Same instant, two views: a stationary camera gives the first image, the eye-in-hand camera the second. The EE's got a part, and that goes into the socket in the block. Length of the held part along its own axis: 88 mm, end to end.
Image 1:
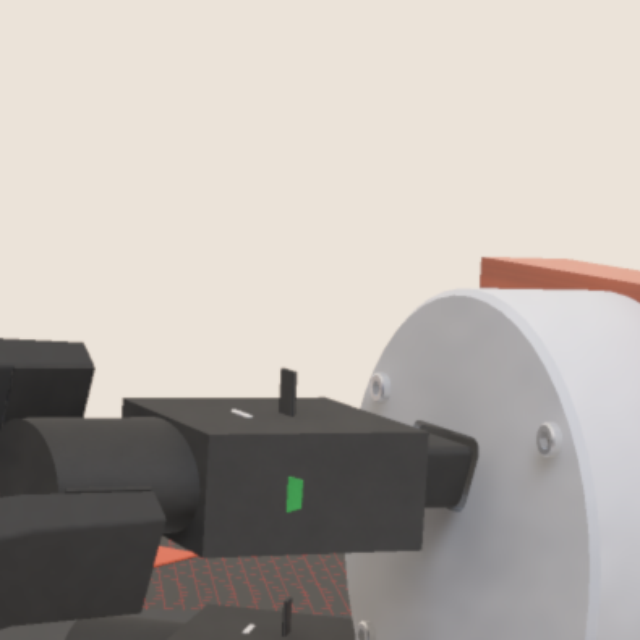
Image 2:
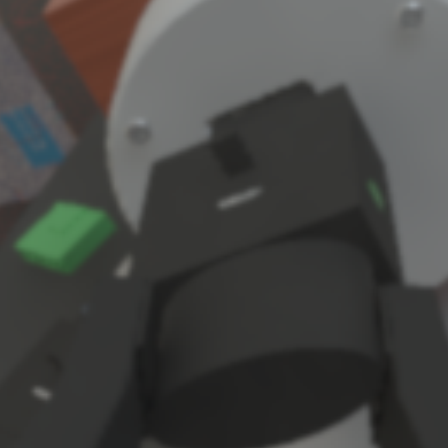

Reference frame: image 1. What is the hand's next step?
It's lined up and straight, so slide it straight in.
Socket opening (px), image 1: (443, 467)
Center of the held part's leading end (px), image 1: (442, 468)
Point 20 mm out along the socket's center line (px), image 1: (354, 469)
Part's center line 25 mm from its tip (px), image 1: (331, 471)
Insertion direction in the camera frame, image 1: [0.91, 0.02, 0.41]
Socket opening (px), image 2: (268, 126)
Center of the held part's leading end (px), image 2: (269, 127)
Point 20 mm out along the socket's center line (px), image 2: (267, 171)
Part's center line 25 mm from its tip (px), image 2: (267, 186)
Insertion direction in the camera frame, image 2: [0.03, -0.48, 0.88]
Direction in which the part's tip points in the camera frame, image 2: [0.04, -0.48, 0.88]
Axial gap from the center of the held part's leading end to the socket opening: 0 mm
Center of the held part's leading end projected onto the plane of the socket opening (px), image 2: (269, 127)
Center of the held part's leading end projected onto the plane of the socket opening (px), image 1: (443, 468)
